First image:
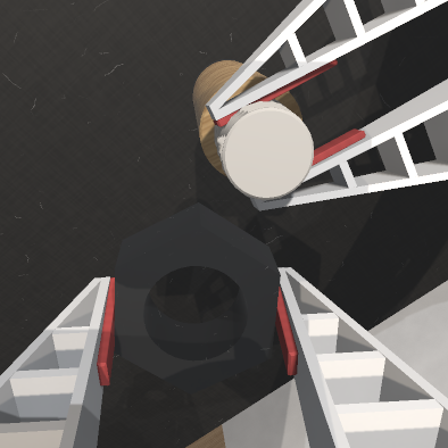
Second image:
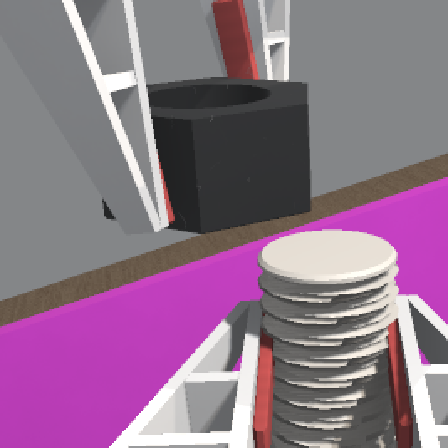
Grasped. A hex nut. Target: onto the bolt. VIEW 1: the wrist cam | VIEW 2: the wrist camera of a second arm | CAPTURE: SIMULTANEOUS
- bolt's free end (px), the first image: (268, 155)
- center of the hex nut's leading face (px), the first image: (193, 282)
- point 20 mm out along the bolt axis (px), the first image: (283, 176)
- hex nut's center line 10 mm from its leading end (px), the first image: (194, 300)
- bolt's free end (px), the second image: (327, 251)
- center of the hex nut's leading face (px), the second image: (214, 198)
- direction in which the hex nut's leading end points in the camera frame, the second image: [0.02, 0.93, 0.38]
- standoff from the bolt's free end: 0 mm
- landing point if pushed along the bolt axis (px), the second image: (214, 199)
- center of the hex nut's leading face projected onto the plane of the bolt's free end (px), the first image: (193, 281)

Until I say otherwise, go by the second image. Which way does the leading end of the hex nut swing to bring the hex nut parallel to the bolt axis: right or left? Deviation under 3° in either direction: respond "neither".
neither

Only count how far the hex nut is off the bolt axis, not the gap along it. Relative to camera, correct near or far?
Near

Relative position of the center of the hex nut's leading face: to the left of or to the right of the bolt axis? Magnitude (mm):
16 mm left
